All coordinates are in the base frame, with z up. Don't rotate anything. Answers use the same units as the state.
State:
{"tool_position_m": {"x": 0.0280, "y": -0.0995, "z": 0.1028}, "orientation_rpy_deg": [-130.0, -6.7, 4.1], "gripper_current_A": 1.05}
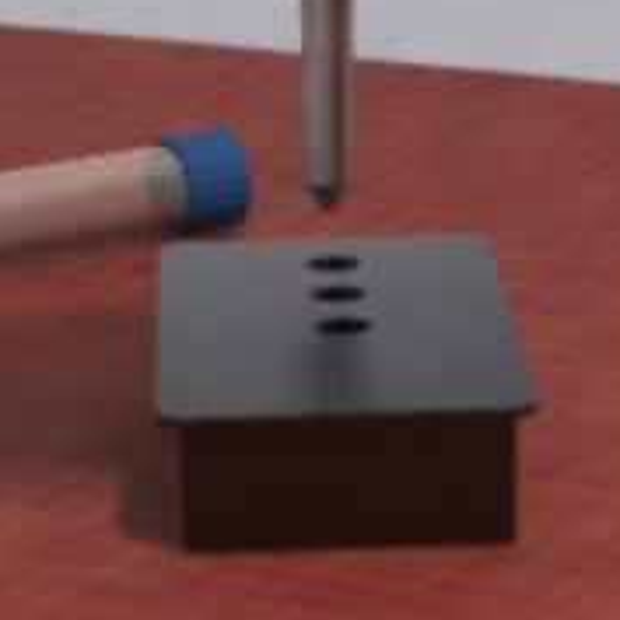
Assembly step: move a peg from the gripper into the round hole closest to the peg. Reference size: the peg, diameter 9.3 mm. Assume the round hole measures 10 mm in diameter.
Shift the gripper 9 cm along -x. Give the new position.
{"x": -0.0620, "y": -0.0995, "z": 0.1028}
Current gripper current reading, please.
1.05 A
